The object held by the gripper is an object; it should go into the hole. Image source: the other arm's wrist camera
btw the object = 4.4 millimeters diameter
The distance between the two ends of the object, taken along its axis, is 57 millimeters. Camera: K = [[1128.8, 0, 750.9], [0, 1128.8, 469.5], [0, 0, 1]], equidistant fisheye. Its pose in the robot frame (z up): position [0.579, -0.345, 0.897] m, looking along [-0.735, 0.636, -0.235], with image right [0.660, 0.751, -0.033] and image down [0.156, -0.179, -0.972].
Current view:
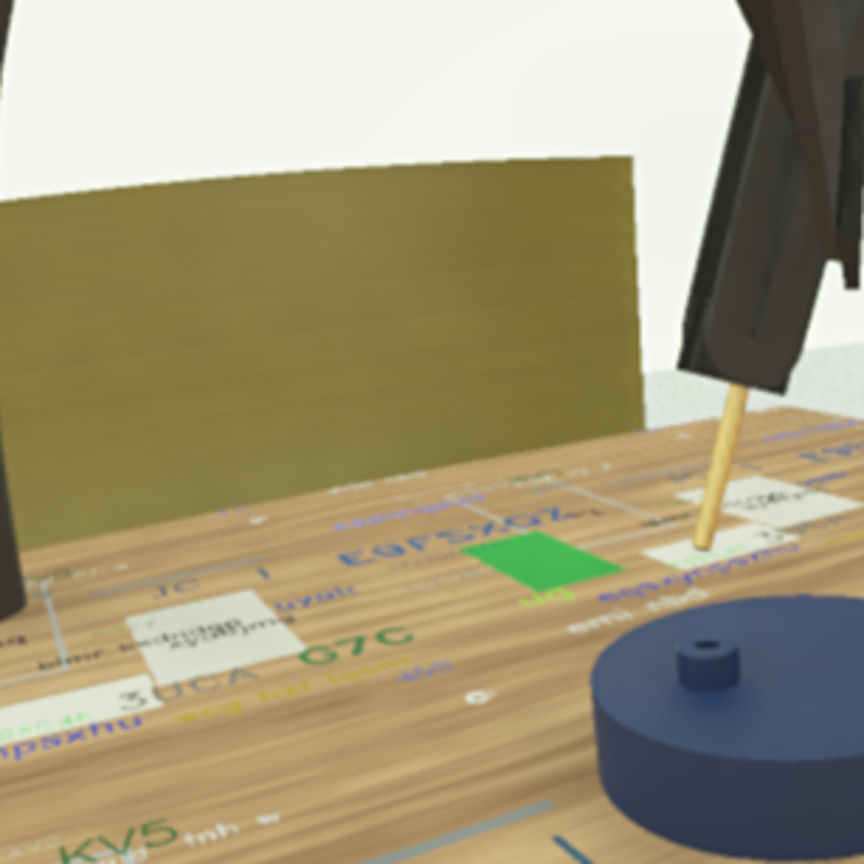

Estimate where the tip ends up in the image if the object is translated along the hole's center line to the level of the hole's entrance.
[705, 642]
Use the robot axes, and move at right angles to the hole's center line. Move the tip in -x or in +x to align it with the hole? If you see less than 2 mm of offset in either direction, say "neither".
neither
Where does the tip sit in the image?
[700, 550]
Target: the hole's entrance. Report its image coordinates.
[707, 643]
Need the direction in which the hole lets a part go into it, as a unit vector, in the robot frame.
[0.00, 0.00, -1.00]
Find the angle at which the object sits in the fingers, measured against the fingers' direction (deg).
0.7
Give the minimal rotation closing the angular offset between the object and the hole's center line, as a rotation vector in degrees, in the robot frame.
[18, -3, 0]
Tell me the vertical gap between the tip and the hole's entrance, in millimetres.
21
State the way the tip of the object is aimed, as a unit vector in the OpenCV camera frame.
[-0.23, 0.97, 0.07]
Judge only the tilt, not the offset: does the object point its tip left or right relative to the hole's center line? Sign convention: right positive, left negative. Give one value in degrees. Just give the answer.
-15.9
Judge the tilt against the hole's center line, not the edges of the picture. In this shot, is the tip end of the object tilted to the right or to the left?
It's tilted to the left.
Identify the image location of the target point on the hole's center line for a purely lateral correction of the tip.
[703, 551]
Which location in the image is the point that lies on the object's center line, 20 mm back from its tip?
[722, 457]
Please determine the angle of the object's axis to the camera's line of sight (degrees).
81.6
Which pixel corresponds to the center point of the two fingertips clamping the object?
[730, 383]
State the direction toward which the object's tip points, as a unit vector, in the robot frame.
[-0.05, -0.31, -0.95]
